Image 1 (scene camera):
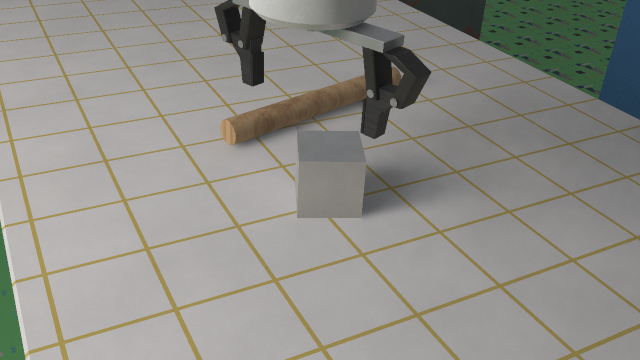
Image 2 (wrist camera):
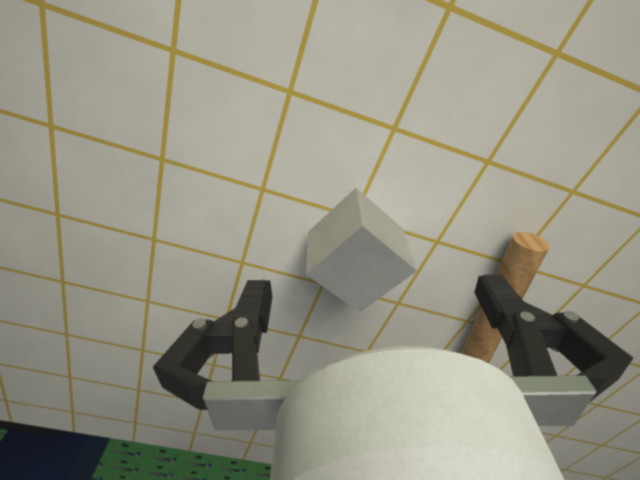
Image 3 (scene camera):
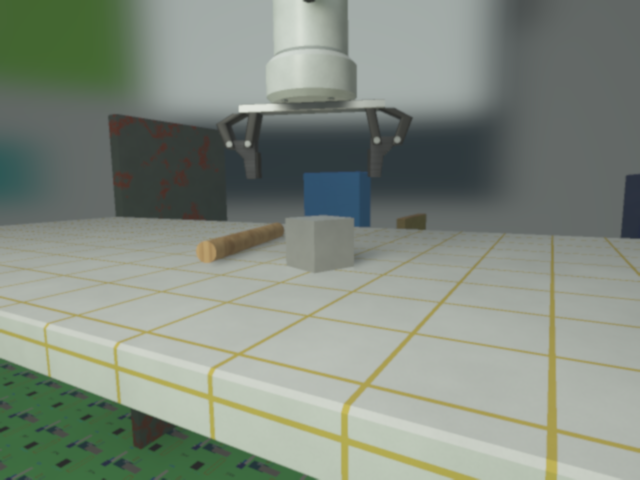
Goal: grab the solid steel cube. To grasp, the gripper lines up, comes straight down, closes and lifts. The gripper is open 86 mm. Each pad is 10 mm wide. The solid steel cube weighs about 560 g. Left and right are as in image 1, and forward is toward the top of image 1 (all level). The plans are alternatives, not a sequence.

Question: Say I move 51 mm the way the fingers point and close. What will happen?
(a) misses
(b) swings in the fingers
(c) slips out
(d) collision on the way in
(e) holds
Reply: c

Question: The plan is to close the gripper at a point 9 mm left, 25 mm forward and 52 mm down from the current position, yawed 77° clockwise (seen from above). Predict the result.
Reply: It slips out as the fingers close.

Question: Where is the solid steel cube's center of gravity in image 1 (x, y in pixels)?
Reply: (328, 173)

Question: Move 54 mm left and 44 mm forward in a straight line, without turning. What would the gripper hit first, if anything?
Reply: Nothing

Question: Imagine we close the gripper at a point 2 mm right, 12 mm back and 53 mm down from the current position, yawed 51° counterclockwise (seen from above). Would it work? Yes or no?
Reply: No

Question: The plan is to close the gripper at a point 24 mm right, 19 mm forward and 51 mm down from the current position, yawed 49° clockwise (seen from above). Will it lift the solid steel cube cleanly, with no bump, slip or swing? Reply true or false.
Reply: true

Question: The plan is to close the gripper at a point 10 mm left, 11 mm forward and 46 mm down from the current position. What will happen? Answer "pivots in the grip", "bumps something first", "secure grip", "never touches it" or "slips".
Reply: slips

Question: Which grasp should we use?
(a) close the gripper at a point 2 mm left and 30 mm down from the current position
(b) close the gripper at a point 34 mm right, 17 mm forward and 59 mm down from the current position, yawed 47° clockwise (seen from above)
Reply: (b)
